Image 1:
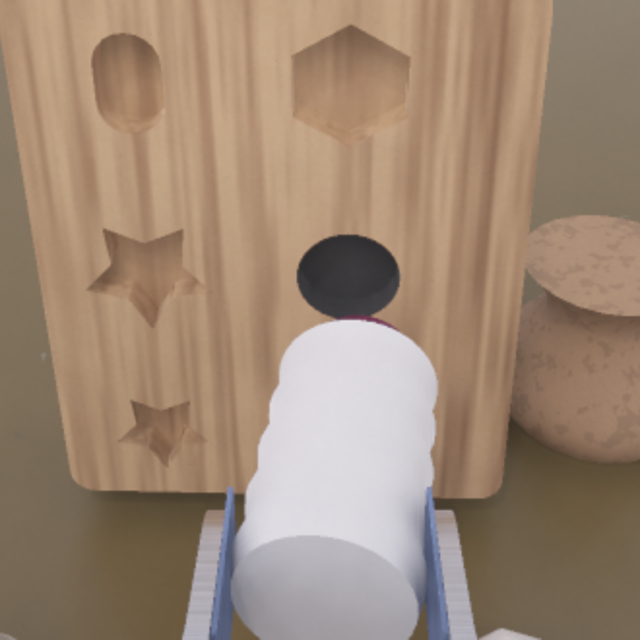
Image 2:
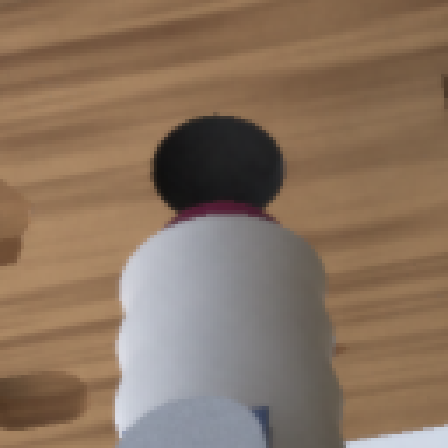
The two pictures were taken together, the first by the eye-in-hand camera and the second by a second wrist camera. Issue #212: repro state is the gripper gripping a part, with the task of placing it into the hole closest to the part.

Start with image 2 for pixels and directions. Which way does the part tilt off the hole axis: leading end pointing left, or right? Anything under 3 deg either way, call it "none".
none

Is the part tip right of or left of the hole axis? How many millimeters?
0.5 mm right

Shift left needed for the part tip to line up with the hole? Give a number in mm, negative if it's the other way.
0.5

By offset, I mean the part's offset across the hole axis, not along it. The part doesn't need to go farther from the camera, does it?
Yes, it does.

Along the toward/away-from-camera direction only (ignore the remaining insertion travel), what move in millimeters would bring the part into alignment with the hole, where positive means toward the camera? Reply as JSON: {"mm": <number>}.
{"mm": -2.8}

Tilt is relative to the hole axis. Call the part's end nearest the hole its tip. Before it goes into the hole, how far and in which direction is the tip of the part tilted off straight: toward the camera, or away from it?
6° toward the camera

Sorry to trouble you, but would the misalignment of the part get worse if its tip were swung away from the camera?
No
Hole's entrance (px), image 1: (348, 278)
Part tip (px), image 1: (361, 357)
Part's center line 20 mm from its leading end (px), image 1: (348, 441)
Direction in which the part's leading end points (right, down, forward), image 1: [0.13, -0.44, 0.89]
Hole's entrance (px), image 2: (218, 170)
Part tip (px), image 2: (222, 251)
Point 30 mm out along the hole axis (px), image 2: (219, 307)
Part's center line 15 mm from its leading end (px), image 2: (226, 339)
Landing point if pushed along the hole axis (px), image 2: (221, 155)
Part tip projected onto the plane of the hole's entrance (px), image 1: (361, 282)
